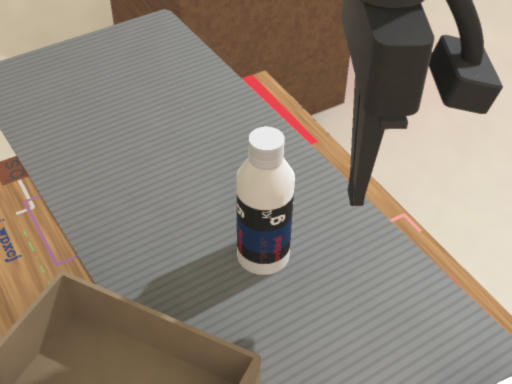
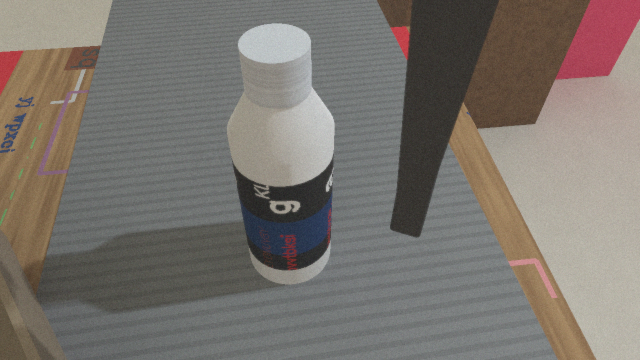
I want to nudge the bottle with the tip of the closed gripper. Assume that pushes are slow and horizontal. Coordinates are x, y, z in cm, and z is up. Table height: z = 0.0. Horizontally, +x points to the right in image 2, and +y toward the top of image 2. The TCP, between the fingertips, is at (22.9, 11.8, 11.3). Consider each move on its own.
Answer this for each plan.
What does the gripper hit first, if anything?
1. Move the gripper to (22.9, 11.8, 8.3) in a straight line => Nothing
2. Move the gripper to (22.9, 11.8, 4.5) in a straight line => Nothing
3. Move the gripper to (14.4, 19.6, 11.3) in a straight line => The bottle
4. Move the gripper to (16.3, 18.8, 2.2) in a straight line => The bottle
